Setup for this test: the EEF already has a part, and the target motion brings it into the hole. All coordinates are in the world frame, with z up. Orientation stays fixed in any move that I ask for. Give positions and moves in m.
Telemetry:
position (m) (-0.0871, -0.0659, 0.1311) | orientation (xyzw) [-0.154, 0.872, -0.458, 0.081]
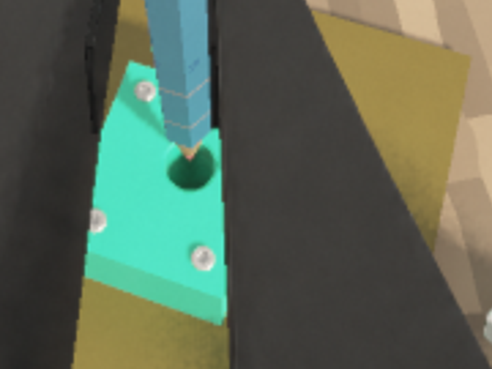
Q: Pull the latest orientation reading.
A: [-0.154, 0.872, -0.458, 0.081]
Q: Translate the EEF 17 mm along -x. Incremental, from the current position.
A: (-0.0170, 0.0000, 0.0000)
